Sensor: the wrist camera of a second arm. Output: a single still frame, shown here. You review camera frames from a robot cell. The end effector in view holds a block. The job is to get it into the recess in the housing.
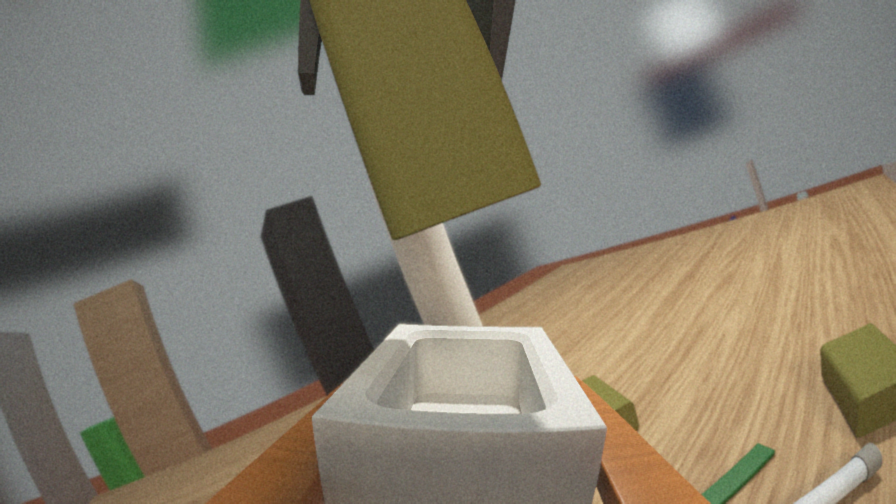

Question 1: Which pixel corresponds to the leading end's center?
(456, 214)
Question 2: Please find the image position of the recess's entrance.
(465, 359)
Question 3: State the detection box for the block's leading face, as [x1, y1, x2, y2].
[393, 185, 546, 242]
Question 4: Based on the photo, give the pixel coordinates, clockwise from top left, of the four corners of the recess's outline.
(417, 330), (520, 333), (551, 407), (369, 401)
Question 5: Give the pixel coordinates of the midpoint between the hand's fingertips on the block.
(397, 94)
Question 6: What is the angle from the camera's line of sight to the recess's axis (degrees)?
71
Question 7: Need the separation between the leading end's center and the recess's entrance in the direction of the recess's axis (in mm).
33.7
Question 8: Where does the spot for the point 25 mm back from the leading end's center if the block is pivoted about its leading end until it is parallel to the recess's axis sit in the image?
(456, 114)
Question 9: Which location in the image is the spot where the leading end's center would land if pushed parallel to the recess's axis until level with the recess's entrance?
(454, 351)
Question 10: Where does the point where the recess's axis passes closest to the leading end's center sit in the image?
(467, 212)
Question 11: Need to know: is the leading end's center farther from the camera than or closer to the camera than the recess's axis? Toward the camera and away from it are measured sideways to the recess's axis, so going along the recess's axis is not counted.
Farther
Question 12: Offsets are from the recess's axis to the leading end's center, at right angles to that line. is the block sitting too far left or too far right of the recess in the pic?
too far left
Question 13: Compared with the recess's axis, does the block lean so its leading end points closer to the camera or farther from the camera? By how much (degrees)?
6° farther
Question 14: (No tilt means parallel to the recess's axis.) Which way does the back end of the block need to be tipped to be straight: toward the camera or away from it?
The back end needs to be tipped away from the camera.
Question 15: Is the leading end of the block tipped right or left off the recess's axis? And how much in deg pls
21° right
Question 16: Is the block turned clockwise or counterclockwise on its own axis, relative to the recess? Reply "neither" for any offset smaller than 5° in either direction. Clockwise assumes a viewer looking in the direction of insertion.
Counterclockwise
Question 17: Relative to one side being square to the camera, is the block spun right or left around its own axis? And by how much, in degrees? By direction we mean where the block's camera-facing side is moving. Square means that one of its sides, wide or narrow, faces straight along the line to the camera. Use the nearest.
6° right
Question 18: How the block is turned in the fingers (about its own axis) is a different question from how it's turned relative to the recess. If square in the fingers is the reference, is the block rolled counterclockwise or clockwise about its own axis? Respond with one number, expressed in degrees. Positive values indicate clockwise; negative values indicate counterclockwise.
+14
